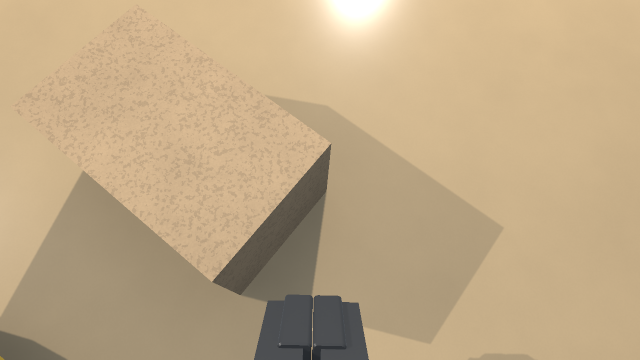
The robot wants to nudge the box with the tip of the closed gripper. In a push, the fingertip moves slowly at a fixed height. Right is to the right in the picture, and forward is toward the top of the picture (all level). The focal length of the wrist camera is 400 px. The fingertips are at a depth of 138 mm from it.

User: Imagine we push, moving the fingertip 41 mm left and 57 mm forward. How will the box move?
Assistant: It slides along with almost no turn.
